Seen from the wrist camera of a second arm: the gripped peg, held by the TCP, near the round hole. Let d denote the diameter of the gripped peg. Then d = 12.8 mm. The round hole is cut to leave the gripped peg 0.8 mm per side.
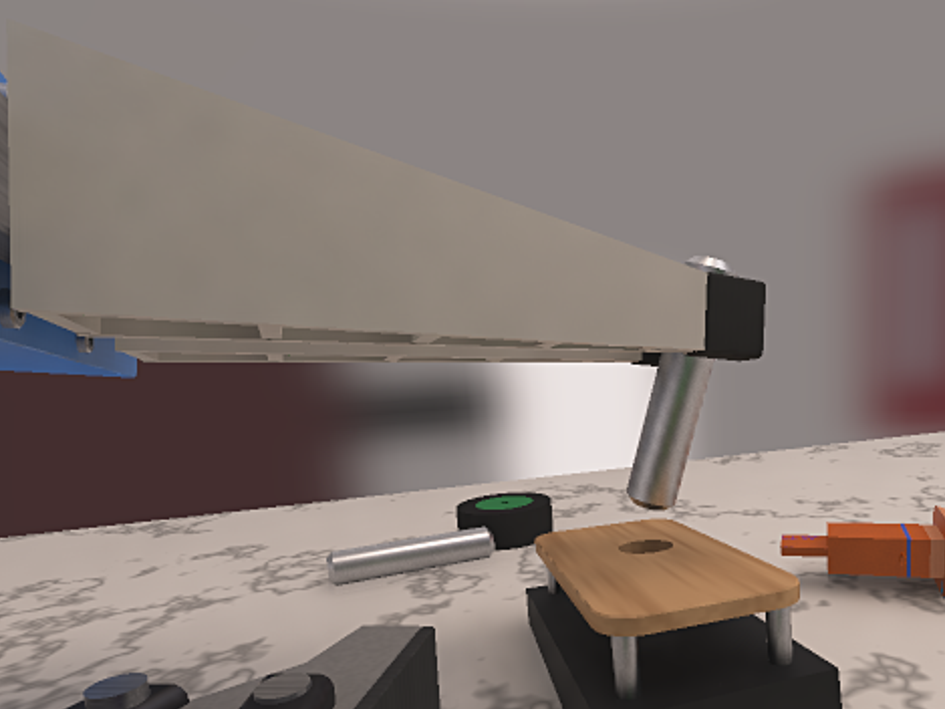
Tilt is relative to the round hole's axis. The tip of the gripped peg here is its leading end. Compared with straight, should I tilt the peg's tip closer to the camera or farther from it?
Closer to the camera.

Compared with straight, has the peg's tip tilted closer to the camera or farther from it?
Farther from the camera.

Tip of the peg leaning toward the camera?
No

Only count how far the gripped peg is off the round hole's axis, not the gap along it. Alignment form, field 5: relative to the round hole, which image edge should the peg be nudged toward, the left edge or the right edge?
Left edge

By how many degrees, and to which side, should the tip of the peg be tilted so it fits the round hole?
18° to the right
